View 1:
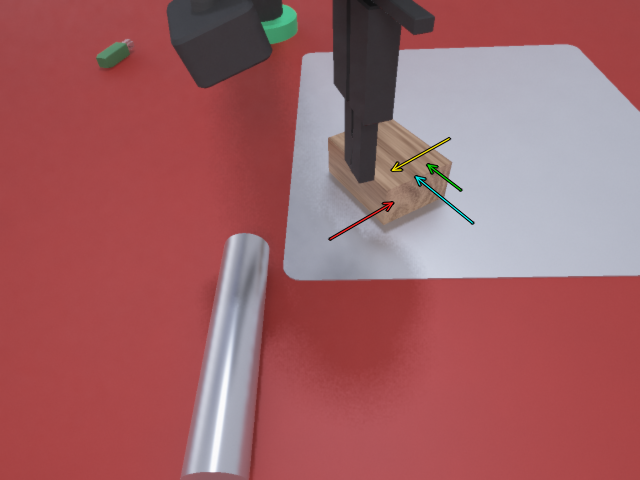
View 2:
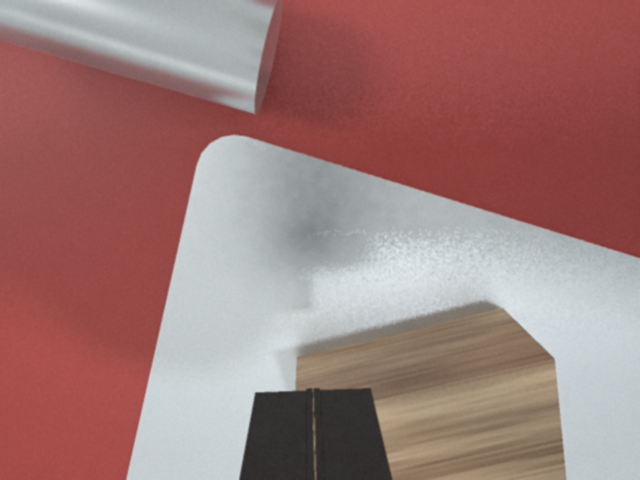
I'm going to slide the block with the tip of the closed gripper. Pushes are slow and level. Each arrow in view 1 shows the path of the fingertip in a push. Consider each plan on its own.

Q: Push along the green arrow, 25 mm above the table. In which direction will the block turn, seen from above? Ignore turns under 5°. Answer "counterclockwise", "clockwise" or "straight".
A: counterclockwise

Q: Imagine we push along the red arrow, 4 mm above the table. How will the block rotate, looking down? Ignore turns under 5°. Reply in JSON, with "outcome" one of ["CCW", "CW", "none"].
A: {"outcome": "CCW"}
